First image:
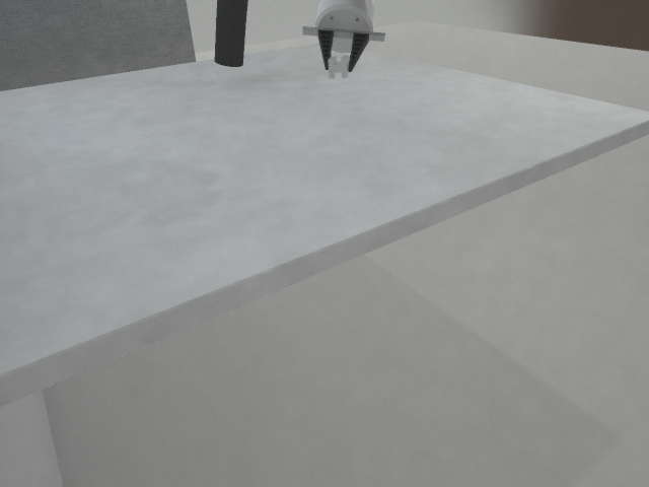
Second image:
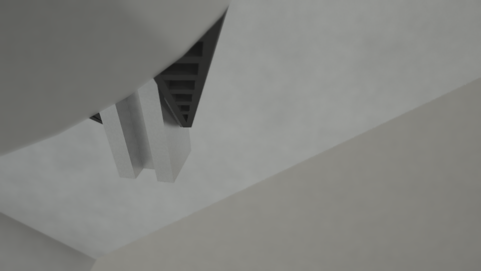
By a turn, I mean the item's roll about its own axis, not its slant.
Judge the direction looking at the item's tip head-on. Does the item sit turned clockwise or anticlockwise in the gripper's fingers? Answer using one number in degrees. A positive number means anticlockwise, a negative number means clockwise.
8
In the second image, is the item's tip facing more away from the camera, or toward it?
Away
